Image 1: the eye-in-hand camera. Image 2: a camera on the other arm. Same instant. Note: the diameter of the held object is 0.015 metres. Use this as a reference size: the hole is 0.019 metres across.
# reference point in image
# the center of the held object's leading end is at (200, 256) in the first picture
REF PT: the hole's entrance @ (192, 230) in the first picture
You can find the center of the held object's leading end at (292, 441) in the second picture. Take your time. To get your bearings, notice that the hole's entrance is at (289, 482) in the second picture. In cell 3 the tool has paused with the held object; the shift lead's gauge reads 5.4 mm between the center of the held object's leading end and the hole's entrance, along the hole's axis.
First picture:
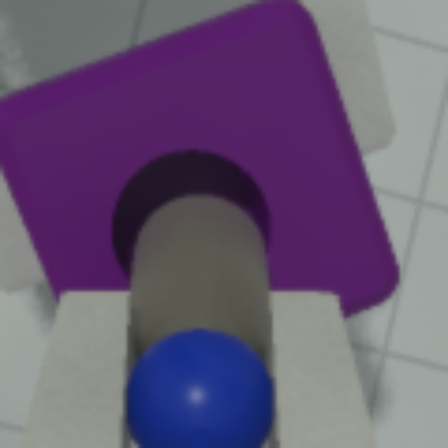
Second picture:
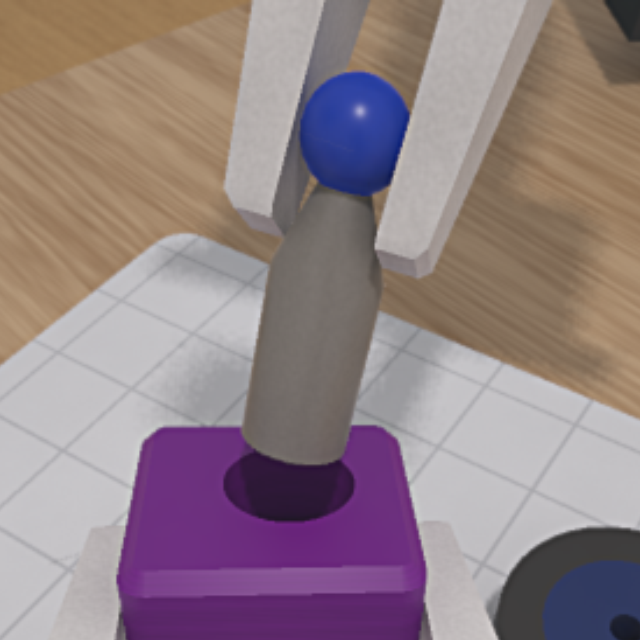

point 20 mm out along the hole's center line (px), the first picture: (217, 257)
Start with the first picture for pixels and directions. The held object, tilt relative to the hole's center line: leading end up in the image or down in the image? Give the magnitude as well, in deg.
10° up
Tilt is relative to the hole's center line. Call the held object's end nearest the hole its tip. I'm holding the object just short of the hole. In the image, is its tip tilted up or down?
Up
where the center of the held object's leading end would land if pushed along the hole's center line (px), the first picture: (194, 249)
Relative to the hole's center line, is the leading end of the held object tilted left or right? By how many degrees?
8° right
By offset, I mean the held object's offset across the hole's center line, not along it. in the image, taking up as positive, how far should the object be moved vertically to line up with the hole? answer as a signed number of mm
+2.3 mm
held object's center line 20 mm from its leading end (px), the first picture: (200, 320)
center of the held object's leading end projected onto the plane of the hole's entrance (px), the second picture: (292, 473)
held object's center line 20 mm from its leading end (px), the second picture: (321, 304)
